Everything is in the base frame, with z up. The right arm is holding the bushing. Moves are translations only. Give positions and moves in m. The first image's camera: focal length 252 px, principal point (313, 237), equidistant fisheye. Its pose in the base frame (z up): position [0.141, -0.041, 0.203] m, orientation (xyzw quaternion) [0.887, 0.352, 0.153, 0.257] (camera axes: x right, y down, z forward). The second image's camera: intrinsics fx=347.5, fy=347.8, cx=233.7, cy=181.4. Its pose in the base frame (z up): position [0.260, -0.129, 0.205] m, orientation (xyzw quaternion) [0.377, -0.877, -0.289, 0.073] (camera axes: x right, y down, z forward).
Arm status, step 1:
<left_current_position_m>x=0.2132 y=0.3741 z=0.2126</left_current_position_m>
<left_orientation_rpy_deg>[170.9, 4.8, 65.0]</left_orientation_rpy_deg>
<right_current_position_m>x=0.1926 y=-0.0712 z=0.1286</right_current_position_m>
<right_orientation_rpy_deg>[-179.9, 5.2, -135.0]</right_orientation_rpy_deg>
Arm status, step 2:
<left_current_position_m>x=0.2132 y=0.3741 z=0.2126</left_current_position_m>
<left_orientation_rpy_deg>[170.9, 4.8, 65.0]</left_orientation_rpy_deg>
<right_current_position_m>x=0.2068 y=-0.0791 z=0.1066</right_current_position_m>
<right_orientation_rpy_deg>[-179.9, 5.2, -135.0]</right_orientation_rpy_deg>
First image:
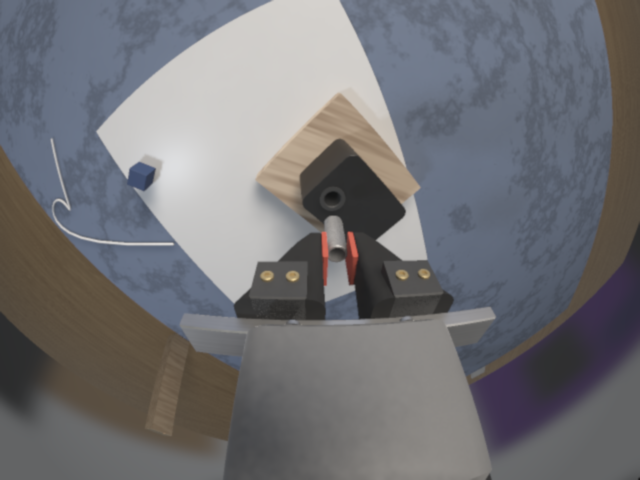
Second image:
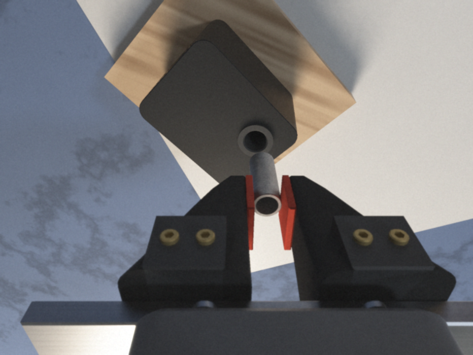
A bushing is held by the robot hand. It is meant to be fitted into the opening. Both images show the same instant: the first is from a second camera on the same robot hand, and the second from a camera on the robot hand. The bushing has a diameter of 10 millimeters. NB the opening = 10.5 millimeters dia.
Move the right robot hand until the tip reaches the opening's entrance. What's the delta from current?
x=0.0002 y=0.0046 z=-0.0240
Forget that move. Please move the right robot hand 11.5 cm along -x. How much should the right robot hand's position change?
x=-0.1150 y=0.0000 z=0.0000
